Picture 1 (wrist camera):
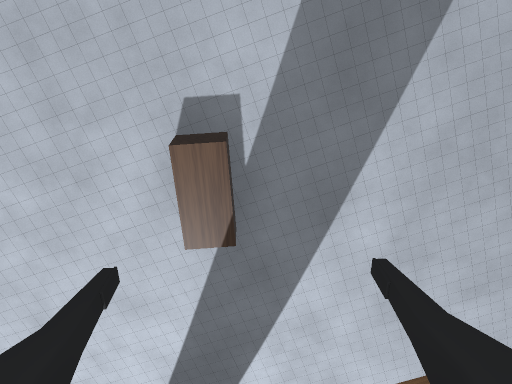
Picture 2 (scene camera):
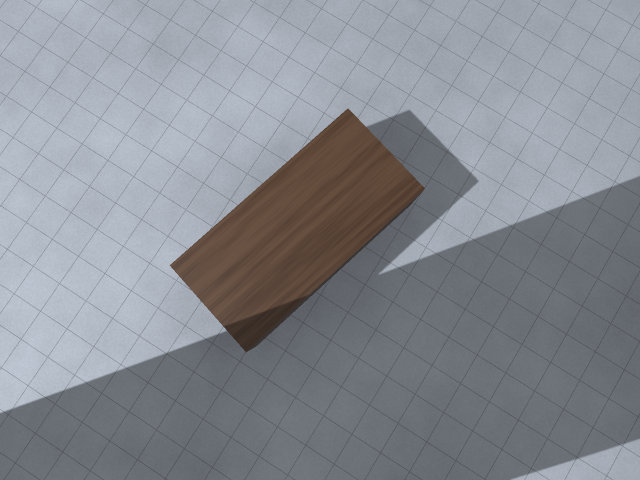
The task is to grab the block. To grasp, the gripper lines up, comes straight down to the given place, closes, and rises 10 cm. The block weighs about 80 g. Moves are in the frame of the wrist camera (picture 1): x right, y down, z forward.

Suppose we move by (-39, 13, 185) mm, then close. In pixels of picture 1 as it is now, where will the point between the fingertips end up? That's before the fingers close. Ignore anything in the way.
(208, 240)

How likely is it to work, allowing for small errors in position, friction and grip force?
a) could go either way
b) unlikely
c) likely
b
